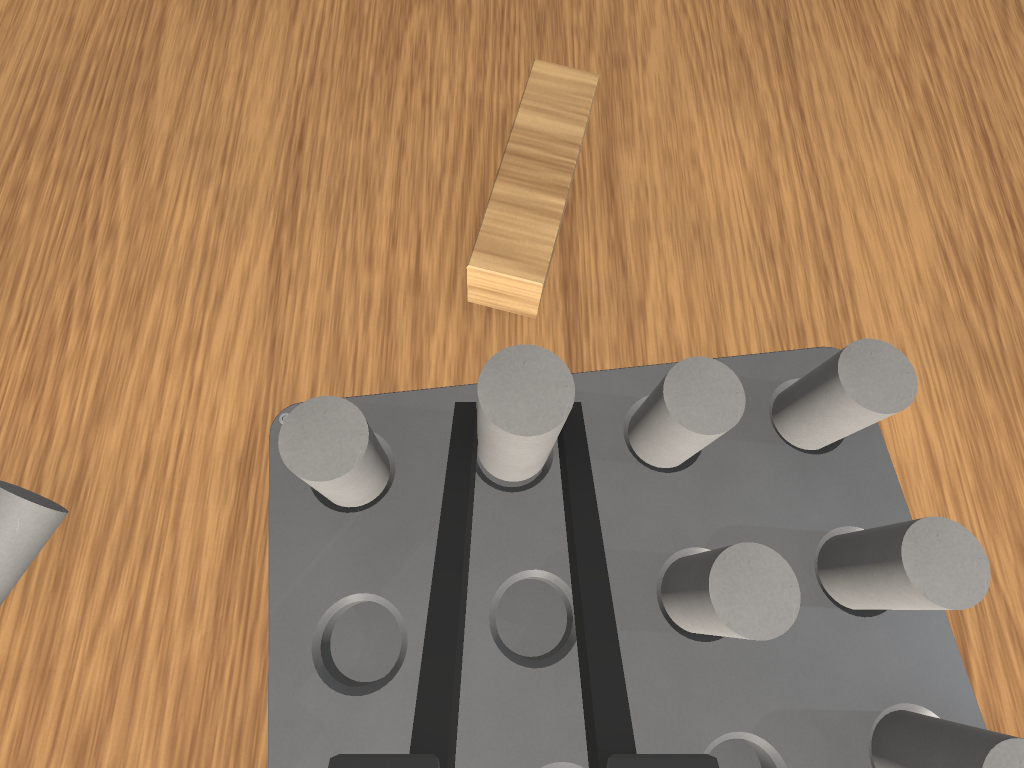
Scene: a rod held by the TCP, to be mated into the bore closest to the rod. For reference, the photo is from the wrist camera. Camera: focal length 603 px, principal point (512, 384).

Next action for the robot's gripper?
It's lined up and straight, so push it straight in.

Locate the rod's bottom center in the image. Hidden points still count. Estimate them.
(513, 445)

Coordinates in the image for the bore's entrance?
(512, 450)

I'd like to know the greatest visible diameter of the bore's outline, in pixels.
71 px

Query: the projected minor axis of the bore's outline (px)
69 px

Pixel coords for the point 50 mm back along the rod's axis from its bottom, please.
(525, 391)

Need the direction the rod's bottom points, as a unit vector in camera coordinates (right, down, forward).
[-0.06, 0.35, 0.94]

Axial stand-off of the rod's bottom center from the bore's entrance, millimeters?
Can't tell exactly from nearly end-on: probably 0 to 15 mm. A side view would settle it.

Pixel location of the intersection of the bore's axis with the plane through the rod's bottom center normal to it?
(513, 445)

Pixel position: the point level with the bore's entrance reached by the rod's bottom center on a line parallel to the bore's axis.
(511, 450)
